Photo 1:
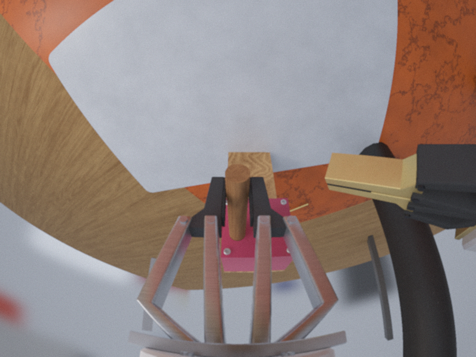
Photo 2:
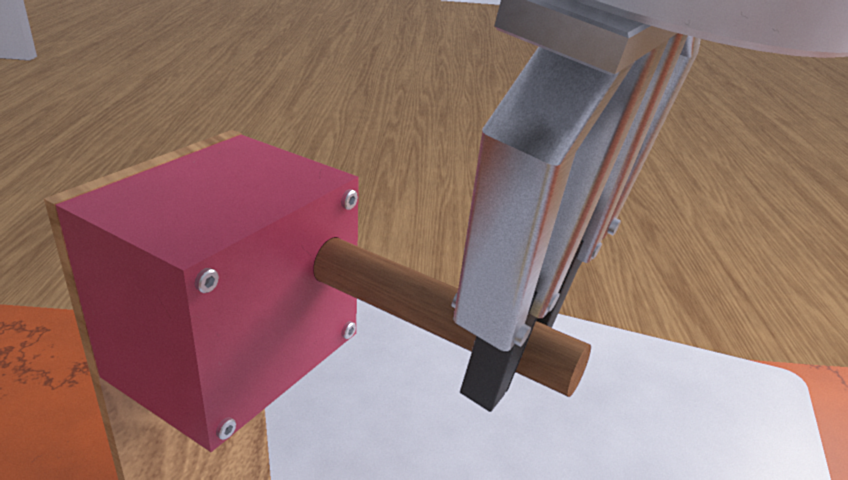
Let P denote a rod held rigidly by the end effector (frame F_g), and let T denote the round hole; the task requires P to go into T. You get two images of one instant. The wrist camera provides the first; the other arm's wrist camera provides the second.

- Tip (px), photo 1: (237, 233)
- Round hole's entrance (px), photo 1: (237, 233)
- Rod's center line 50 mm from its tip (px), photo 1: (237, 203)
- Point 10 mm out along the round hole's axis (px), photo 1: (237, 228)
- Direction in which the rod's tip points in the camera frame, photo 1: [0.00, 0.63, 0.78]
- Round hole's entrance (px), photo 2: (329, 259)
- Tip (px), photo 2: (329, 259)
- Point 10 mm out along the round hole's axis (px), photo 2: (354, 270)
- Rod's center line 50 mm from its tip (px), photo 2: (468, 321)
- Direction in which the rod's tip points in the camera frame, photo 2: [-0.84, -0.33, 0.44]
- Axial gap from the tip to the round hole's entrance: 0.2 mm
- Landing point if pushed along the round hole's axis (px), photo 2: (329, 259)
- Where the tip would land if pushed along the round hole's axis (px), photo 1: (237, 233)
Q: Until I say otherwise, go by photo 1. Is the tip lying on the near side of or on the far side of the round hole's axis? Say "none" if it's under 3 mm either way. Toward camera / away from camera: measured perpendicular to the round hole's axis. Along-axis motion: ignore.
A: none
